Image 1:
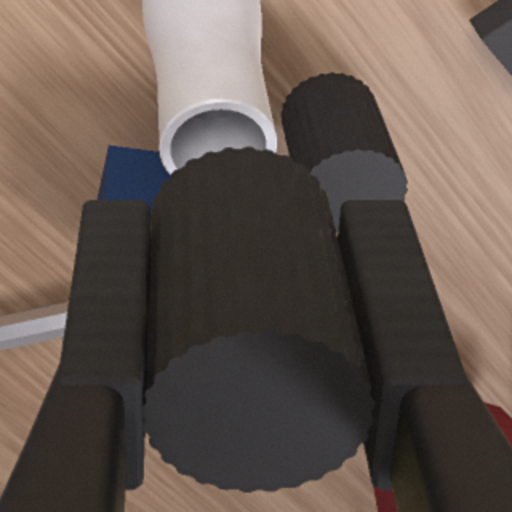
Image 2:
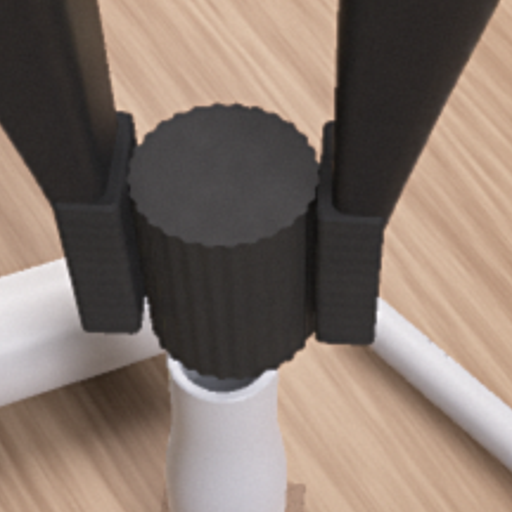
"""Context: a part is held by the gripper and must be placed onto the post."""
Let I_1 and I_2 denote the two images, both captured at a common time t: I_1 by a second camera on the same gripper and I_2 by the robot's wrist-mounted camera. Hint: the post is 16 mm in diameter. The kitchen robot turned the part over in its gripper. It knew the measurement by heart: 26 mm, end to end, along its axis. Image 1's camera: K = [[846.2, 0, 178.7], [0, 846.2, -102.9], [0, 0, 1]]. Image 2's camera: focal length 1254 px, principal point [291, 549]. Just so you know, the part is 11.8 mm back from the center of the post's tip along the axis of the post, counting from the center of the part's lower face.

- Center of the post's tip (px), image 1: [218, 148]
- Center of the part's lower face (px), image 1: [240, 219]
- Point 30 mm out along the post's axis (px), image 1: [242, 346]
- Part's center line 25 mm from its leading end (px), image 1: [257, 410]
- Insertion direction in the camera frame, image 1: [-0.04, -0.42, 0.91]
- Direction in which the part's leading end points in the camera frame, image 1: [0.00, -0.38, 0.92]
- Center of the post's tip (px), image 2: [222, 353]
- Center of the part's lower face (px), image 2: [233, 311]
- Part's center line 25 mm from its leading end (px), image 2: [223, 175]
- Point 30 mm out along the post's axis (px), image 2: [219, 213]
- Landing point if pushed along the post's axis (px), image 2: [234, 360]
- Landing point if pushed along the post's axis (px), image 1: [231, 154]
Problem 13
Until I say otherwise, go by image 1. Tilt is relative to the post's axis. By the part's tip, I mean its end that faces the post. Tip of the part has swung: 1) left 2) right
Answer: 2
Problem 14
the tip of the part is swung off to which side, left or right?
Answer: right
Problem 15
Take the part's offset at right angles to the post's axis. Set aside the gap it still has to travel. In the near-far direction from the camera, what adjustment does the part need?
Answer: Move it nearer the camera.
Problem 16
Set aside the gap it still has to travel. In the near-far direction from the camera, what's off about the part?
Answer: It's too far from the camera.
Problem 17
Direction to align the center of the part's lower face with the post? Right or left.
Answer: Left
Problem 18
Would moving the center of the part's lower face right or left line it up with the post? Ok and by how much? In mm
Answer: Left, 1.6 mm
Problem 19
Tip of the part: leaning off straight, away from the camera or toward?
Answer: Away
